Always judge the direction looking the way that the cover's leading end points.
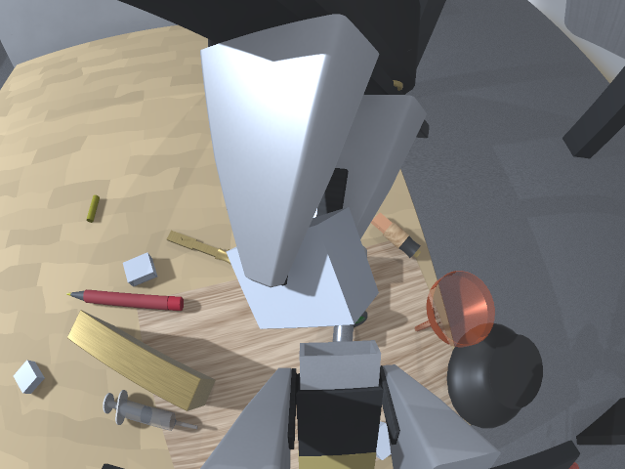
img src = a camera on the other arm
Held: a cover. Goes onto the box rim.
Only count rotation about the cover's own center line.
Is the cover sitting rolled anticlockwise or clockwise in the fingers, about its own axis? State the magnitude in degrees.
Clockwise, 4 degrees
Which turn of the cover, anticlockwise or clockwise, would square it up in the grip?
Anticlockwise
